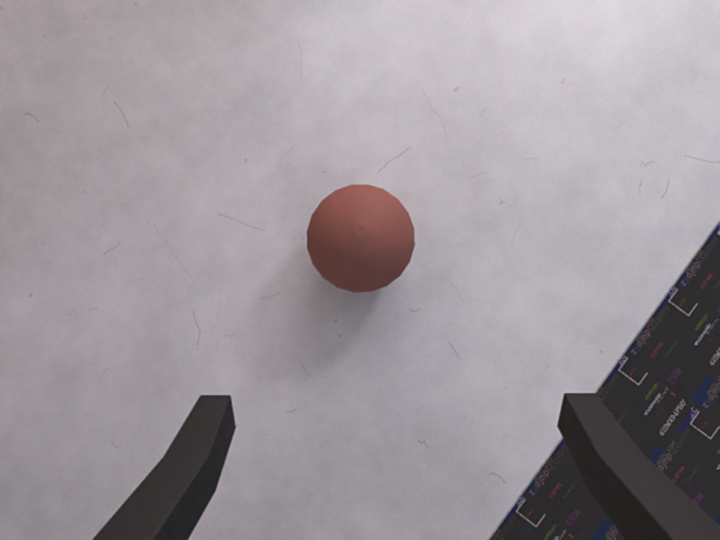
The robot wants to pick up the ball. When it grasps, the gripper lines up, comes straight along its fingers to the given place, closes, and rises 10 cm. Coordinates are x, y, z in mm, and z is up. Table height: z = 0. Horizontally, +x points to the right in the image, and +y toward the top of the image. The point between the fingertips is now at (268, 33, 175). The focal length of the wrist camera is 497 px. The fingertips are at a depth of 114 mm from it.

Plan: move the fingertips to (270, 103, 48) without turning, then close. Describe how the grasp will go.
It slips out of the fingers as they lift.

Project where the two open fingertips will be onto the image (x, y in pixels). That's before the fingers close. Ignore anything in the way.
(307, 212) and (459, 211)

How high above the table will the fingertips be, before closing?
48 mm

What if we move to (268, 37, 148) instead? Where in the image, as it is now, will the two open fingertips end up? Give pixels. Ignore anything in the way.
(259, 379) and (522, 377)

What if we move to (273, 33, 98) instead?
(301, 368) and (496, 366)

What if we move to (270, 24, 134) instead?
(276, 412) and (516, 410)

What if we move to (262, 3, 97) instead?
(269, 446) and (465, 445)
